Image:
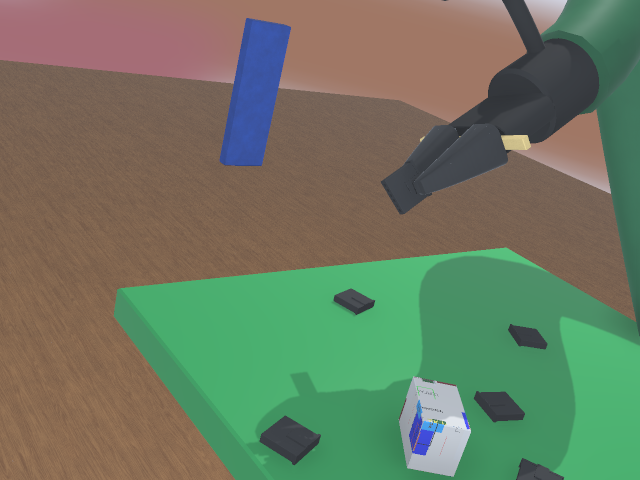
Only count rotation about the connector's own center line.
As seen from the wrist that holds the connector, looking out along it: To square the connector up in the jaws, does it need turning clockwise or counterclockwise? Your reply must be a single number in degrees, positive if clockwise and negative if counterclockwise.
-14.0
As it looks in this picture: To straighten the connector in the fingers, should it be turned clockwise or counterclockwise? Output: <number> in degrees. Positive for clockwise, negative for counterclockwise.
14.0
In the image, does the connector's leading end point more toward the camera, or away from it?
Toward
